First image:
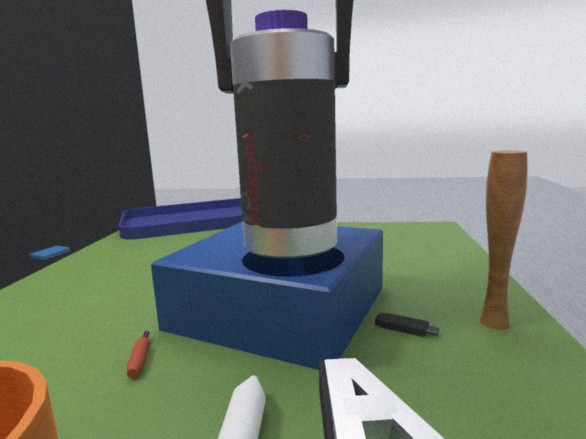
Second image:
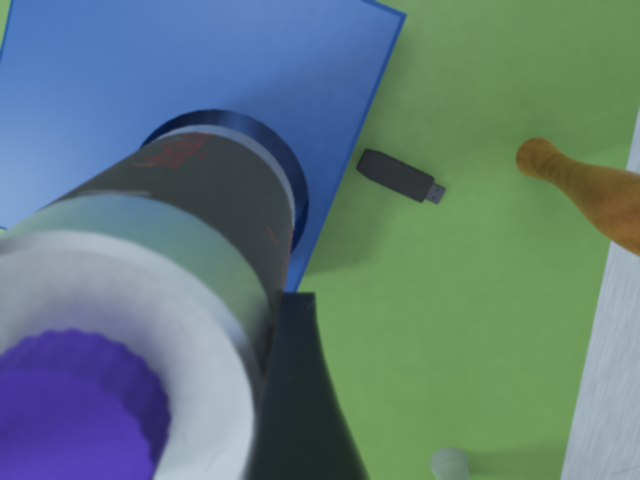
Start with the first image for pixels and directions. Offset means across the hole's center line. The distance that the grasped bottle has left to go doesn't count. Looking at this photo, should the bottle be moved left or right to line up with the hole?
It should be moved right.
